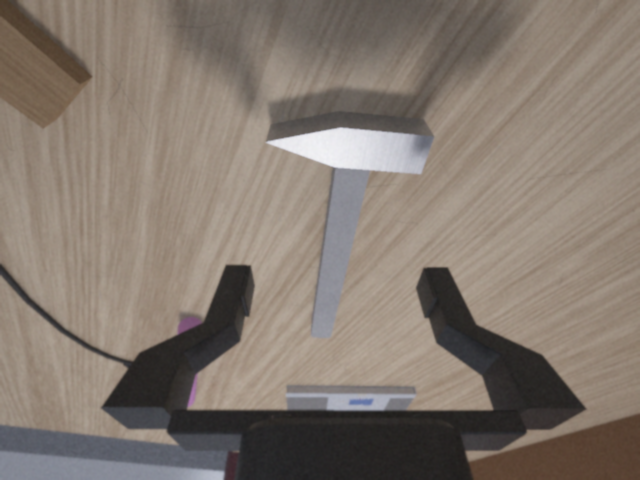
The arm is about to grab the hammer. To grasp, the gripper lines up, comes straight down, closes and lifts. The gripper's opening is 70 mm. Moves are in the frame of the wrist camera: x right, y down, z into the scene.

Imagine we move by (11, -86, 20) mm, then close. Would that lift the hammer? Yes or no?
No

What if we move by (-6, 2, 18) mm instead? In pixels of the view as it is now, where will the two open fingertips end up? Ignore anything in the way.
(248, 274) and (394, 276)

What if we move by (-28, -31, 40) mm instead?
(217, 211) and (344, 213)
